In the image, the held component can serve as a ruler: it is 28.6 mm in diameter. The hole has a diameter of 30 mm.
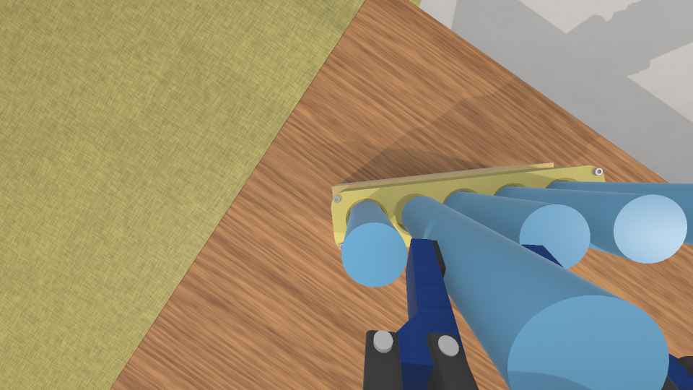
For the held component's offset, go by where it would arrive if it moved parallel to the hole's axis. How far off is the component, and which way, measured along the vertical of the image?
2.5 mm toward the top
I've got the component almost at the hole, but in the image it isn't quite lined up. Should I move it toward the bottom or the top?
bottom
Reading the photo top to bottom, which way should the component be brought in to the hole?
Toward the bottom
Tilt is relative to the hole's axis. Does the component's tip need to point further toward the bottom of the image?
Yes
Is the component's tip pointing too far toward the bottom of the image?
No
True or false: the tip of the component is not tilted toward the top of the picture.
False
